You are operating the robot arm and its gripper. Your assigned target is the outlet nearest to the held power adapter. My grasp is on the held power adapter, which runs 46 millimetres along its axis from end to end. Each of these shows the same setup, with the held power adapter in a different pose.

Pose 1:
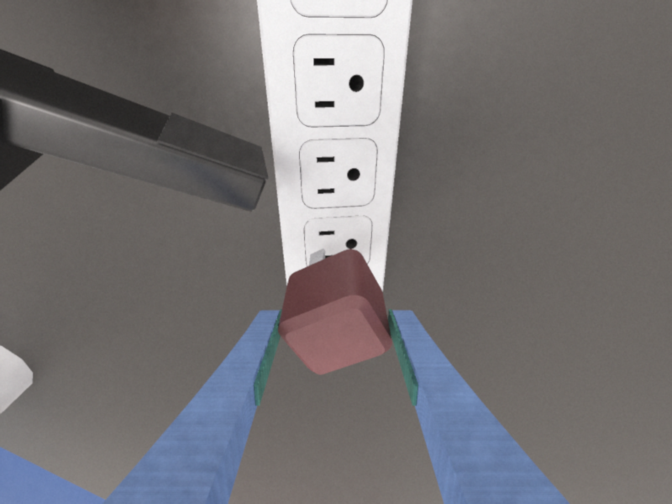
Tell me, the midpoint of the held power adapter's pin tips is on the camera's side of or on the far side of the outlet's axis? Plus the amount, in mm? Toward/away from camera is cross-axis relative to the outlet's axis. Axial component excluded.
Camera's side, 0.6 mm
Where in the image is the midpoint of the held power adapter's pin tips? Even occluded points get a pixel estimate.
[336, 258]

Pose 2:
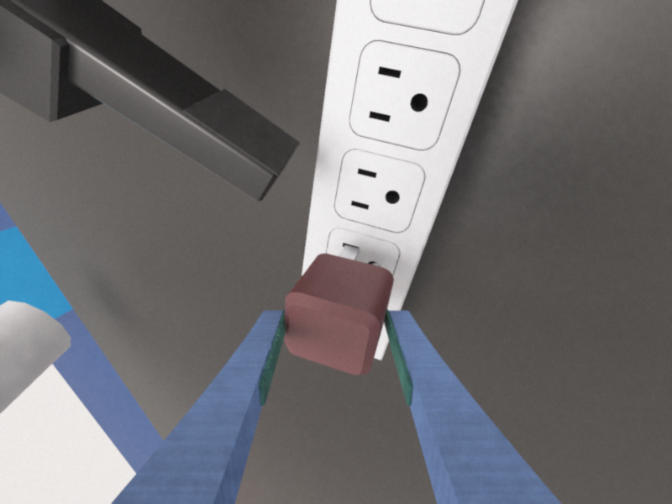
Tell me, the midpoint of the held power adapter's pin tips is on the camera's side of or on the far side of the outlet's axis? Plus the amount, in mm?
Camera's side, 1.2 mm
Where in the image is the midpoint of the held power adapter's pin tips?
[362, 264]
